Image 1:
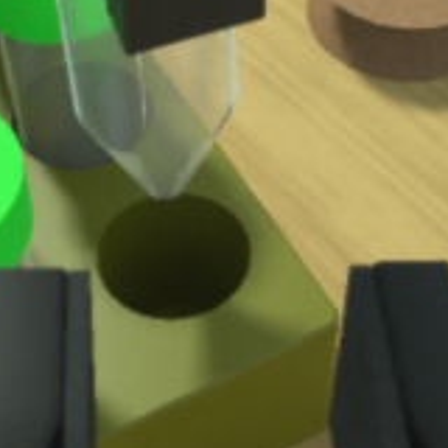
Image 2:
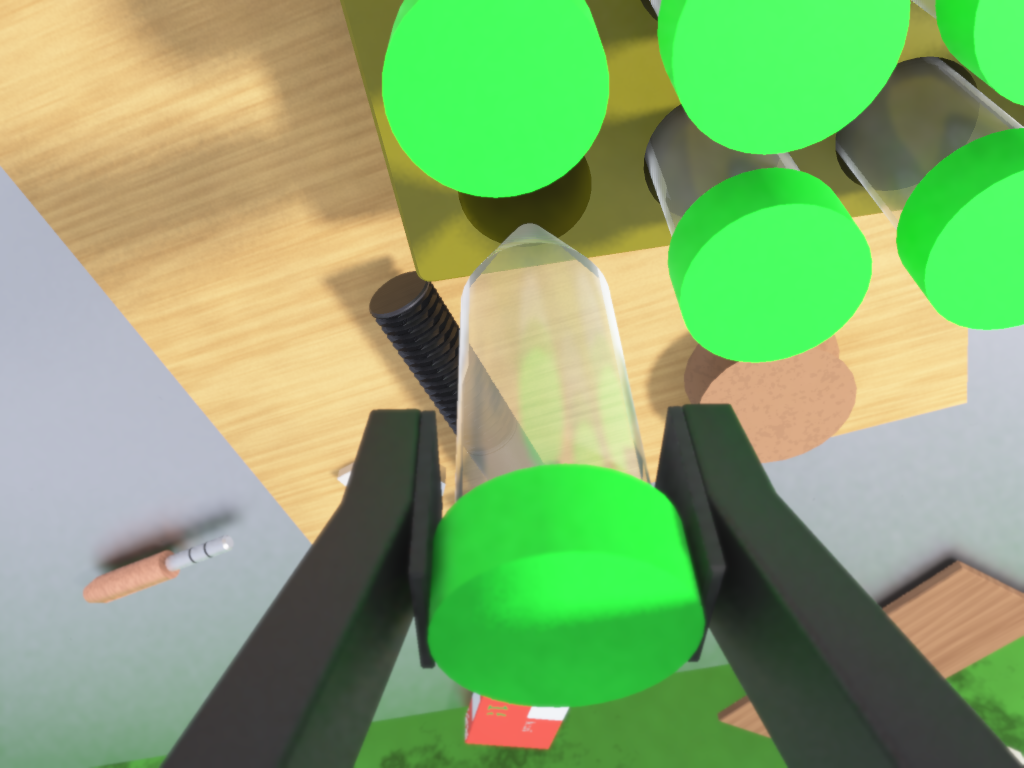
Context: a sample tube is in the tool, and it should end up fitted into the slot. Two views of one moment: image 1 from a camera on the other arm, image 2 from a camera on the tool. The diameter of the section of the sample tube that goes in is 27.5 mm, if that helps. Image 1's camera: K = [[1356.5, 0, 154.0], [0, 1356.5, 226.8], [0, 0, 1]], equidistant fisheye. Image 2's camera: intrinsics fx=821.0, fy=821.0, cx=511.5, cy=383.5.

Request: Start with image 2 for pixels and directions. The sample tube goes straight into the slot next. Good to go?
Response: Yes. It's lined up and straight, so guide it straight in.
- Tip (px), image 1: [164, 184]
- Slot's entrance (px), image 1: [173, 254]
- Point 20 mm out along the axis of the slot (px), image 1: [167, 191]
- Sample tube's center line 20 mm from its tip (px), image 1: [157, 111]
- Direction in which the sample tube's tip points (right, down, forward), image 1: [0.07, 0.59, 0.80]
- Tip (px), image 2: [529, 238]
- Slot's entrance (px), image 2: [524, 188]
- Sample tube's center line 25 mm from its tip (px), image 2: [535, 308]
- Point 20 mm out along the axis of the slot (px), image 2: [528, 233]
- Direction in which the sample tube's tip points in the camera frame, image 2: [-0.03, -0.65, 0.76]
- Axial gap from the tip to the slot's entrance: 22.4 mm
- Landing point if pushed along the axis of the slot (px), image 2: [524, 187]
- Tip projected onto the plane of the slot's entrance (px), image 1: [172, 254]
